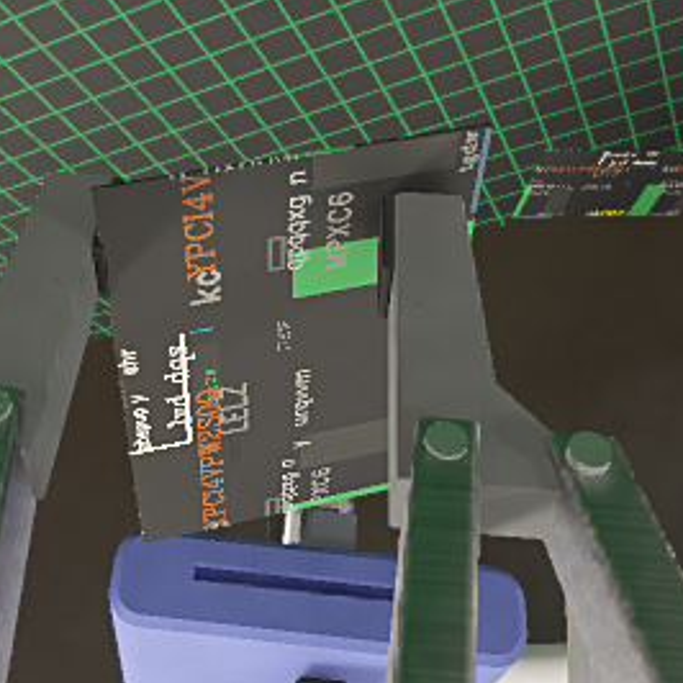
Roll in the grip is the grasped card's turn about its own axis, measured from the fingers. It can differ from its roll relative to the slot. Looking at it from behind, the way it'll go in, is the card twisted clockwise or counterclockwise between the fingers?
counterclockwise

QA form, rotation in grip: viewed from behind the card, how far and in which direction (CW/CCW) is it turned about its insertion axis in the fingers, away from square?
19° CCW

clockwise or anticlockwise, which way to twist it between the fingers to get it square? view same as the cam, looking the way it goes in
clockwise

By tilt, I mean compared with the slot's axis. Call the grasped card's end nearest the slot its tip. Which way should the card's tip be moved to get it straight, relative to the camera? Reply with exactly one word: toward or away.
away

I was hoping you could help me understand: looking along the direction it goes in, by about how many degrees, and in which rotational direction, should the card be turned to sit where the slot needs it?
19° clockwise

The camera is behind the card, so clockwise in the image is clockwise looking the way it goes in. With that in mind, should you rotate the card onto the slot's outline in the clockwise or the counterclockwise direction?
Rotate it in the clockwise direction.

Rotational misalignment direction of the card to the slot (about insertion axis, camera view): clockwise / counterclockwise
counterclockwise

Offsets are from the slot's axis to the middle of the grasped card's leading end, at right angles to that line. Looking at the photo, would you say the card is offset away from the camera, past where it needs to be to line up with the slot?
Yes

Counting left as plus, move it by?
-11.7 mm

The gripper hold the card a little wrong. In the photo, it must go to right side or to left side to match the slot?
Right side

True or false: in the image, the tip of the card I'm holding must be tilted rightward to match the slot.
False

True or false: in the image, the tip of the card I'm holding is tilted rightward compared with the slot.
True
